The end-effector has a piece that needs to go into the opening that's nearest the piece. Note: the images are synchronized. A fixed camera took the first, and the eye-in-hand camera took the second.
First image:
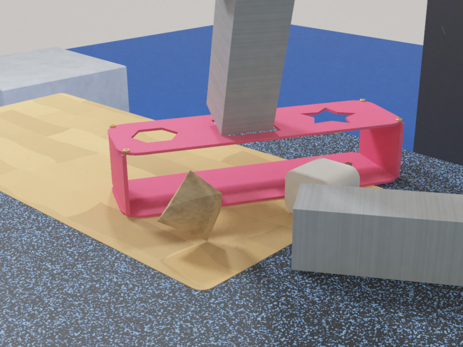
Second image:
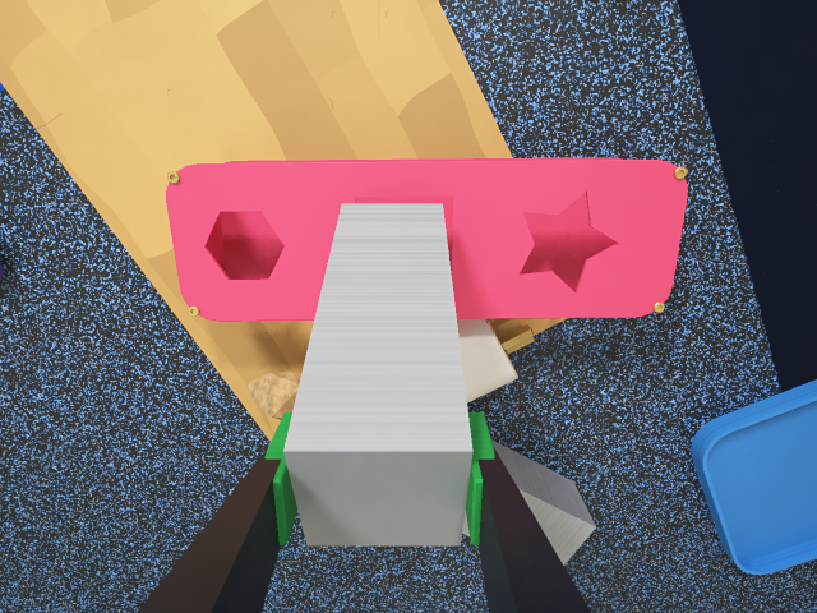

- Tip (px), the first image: (239, 116)
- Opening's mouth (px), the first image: (245, 125)
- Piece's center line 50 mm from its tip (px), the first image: (246, 61)
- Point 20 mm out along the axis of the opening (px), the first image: (245, 100)
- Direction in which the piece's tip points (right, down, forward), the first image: [-0.09, 0.76, 0.65]
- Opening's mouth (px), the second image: (404, 245)
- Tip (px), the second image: (393, 247)
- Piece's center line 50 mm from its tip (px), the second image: (389, 319)
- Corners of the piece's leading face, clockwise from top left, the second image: (341, 203), (442, 203), (438, 286), (349, 286)
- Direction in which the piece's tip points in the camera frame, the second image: [0.00, -0.62, 0.78]
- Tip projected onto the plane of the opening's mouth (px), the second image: (393, 244)
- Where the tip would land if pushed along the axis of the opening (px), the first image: (239, 125)
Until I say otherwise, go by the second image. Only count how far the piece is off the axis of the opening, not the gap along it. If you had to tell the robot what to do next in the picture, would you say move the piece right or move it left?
I'd say move it right.
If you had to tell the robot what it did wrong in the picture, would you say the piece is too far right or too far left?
I'd say it's too far left.
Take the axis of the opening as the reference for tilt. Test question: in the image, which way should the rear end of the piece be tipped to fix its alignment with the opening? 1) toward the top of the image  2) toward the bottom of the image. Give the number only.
1
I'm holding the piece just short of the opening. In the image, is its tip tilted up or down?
Up
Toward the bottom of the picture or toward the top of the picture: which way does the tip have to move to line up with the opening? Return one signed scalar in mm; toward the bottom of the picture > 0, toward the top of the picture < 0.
0.3
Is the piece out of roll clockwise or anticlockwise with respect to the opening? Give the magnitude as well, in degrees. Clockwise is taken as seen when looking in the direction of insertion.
0°
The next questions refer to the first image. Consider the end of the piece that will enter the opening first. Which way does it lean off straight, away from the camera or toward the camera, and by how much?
Away from the camera, 19°
